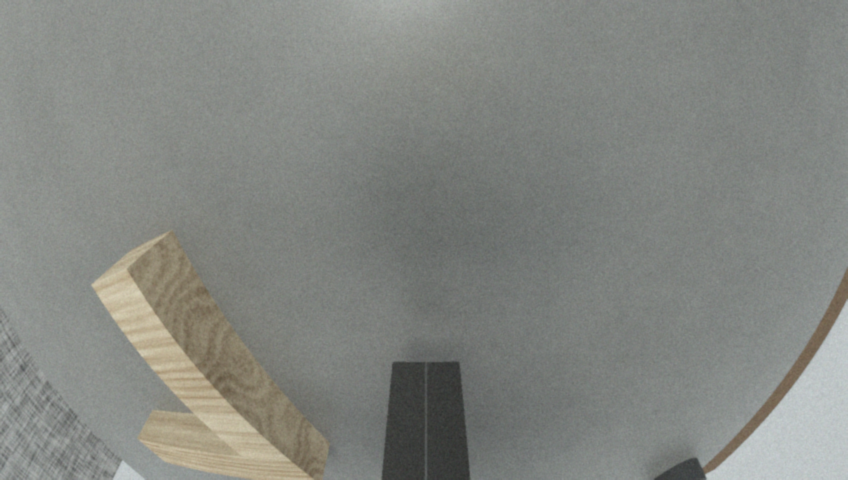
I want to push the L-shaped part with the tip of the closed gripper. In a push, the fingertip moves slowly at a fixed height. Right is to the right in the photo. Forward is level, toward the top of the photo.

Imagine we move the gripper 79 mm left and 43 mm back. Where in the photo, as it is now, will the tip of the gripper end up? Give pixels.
[241, 422]

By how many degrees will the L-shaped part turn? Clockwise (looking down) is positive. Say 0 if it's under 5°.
0
